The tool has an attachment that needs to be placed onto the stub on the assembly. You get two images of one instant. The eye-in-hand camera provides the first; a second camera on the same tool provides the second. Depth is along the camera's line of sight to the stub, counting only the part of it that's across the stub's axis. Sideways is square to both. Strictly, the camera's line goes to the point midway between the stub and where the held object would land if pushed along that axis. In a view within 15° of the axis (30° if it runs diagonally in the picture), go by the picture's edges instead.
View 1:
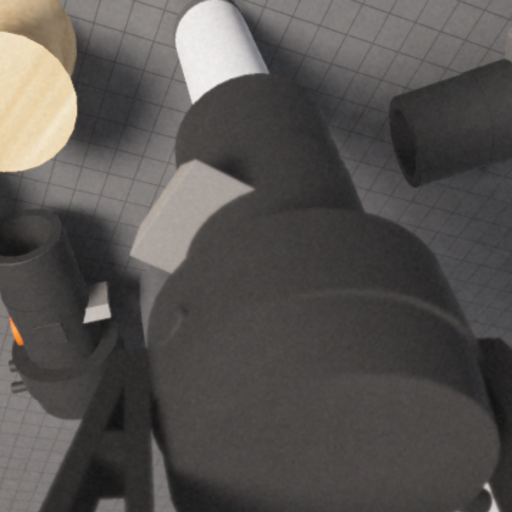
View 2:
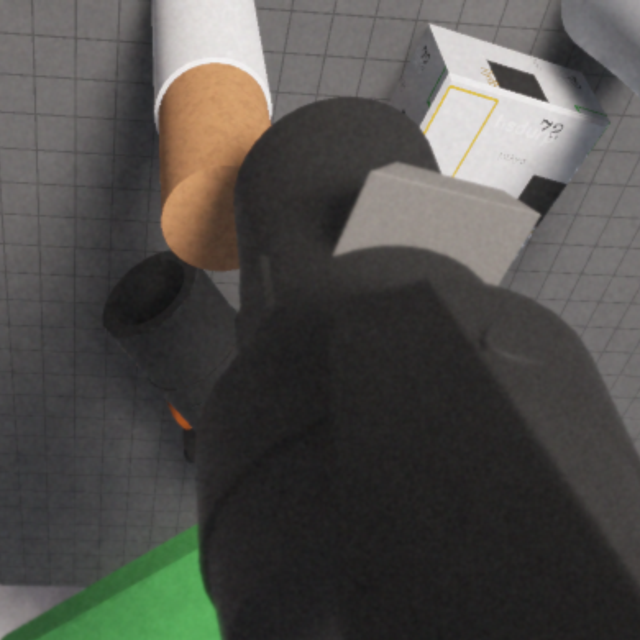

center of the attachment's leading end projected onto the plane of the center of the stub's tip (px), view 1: (239, 117)
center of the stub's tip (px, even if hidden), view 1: (267, 188)
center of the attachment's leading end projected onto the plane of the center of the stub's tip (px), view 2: (324, 151)
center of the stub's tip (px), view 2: (223, 221)
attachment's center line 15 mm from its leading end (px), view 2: (348, 252)
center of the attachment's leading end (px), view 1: (249, 146)
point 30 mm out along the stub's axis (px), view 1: (299, 272)
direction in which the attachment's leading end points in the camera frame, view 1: [-0.01, -0.73, 0.68]
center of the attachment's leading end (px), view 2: (334, 195)
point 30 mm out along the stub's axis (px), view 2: (236, 345)
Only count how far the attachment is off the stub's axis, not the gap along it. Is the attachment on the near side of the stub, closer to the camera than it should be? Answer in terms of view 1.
Yes
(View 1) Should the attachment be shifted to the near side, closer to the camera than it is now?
No
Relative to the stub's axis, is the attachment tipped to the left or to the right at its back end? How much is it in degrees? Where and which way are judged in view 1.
4° left
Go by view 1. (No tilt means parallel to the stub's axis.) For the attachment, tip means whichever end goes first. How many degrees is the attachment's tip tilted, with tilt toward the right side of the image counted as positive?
4°
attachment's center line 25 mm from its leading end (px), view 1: (267, 220)
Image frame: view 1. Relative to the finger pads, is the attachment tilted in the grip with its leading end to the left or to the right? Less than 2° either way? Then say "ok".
ok
